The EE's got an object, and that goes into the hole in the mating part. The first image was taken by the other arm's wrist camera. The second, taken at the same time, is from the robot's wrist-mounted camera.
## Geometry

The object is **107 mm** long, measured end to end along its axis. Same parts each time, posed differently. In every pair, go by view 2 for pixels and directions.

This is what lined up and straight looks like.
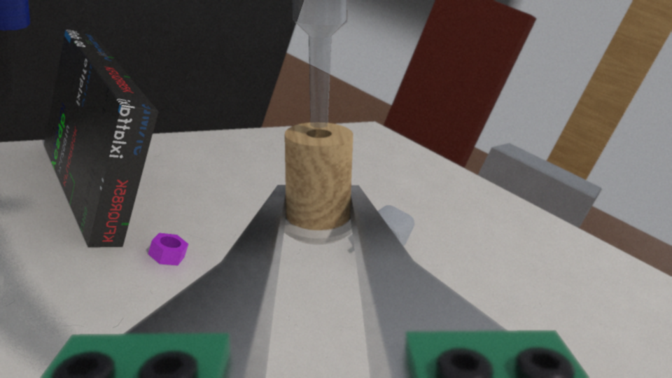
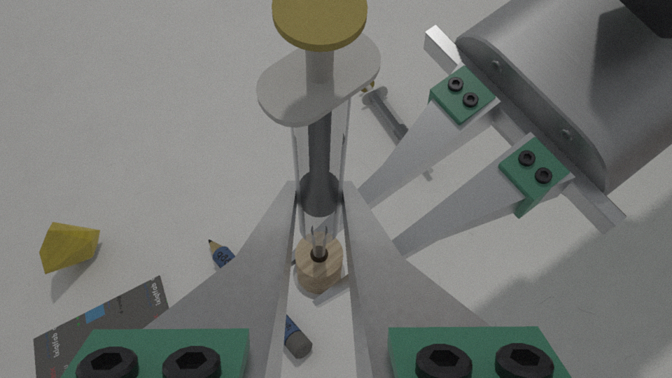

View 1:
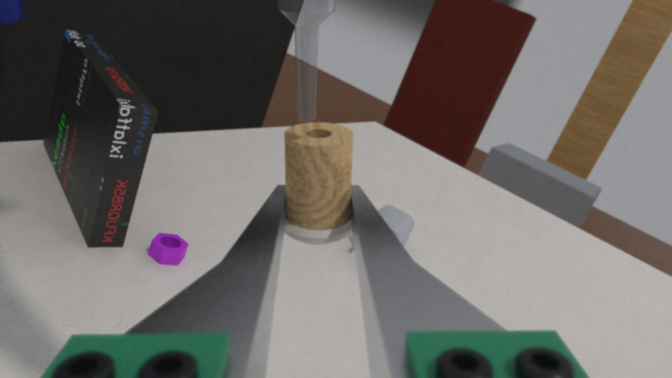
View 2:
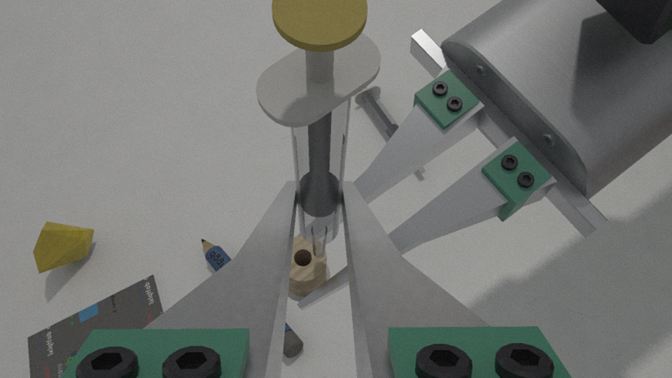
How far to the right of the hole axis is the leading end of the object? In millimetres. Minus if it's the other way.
5.2
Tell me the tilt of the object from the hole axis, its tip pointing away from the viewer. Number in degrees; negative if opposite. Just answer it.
0
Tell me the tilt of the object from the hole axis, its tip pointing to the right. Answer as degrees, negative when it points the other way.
0
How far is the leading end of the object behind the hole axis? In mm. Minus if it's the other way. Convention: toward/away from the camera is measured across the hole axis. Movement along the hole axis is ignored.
0.1
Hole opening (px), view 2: (302, 257)

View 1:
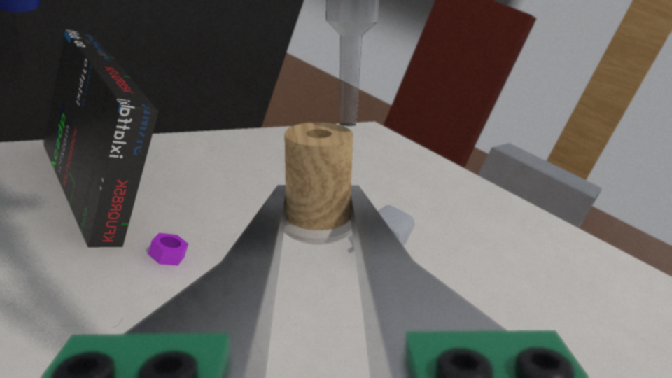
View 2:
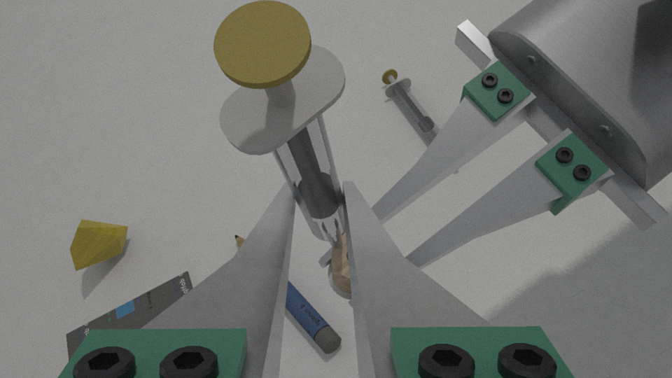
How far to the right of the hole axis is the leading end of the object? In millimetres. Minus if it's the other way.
-6.1
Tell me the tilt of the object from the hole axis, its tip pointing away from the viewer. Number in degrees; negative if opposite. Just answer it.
4
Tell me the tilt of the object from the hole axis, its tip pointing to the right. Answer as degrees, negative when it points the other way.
5
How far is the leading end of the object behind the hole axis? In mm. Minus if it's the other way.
3.5
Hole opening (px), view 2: (355, 255)
